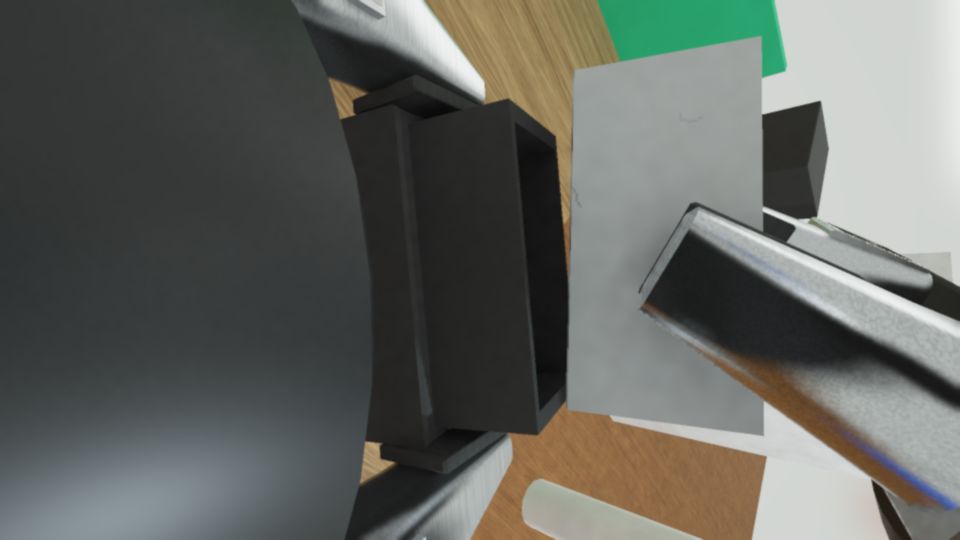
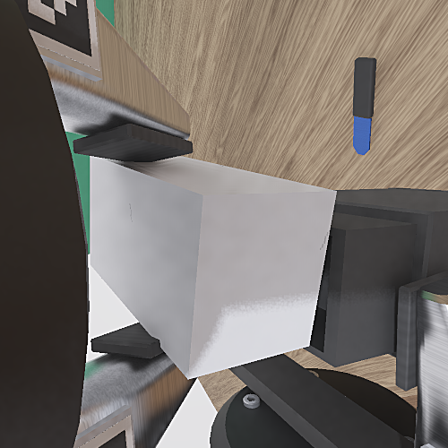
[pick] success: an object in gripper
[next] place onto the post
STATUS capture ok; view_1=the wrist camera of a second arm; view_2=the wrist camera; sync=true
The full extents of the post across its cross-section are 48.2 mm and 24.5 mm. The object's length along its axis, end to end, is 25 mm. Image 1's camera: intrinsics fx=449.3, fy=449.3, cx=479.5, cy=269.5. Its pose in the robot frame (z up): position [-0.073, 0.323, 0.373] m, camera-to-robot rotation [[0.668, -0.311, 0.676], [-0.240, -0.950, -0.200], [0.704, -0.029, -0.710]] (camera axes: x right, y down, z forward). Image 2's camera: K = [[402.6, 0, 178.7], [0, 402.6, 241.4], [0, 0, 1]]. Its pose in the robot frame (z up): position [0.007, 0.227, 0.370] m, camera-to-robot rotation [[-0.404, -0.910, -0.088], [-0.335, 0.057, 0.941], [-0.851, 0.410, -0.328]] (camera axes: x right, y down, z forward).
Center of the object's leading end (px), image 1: (587, 246)
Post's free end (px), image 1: (548, 264)
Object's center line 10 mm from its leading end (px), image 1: (647, 245)
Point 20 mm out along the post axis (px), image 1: (678, 253)
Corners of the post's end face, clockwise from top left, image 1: (508, 98), (555, 136), (577, 386), (538, 435)
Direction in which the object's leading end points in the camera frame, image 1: [-0.91, 0.00, 0.42]
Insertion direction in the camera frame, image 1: [-0.90, 0.07, 0.43]
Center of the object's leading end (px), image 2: (234, 232)
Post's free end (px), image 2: (258, 268)
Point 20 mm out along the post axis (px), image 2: (176, 278)
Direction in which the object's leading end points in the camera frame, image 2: [0.88, -0.08, 0.47]
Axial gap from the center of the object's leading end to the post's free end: 5.0 mm
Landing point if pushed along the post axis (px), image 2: (253, 230)
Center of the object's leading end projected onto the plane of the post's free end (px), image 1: (559, 249)
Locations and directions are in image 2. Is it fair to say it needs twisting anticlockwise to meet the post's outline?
Yes
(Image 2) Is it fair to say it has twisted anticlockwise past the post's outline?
No
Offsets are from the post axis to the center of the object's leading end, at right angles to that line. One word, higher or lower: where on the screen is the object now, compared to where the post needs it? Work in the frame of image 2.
higher
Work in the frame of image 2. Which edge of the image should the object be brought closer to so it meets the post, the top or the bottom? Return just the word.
bottom
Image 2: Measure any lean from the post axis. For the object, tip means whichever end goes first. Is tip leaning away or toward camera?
away
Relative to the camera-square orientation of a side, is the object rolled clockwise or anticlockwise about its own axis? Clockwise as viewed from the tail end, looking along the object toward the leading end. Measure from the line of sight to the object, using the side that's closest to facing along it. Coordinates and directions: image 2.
Clockwise
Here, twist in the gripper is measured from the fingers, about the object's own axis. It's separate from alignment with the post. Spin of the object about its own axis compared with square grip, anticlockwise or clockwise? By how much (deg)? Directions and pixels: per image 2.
Clockwise, 18°
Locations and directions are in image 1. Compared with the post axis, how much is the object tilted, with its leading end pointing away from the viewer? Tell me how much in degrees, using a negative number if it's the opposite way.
0
